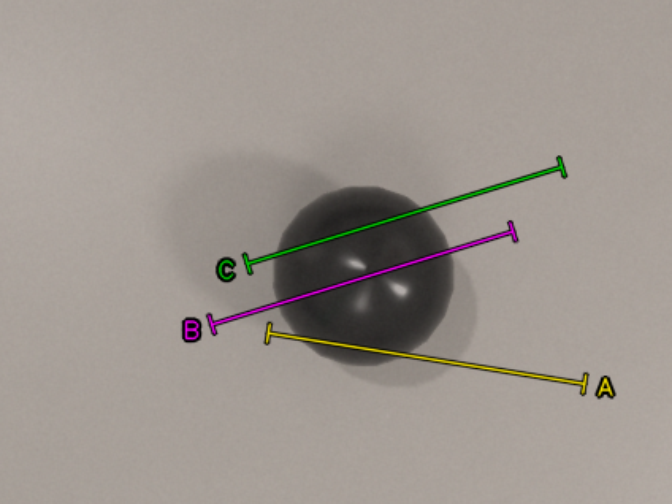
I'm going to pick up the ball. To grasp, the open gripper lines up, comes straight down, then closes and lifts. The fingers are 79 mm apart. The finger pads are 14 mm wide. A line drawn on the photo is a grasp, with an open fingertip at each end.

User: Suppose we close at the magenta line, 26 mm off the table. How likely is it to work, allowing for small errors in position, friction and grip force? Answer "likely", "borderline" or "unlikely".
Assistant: likely
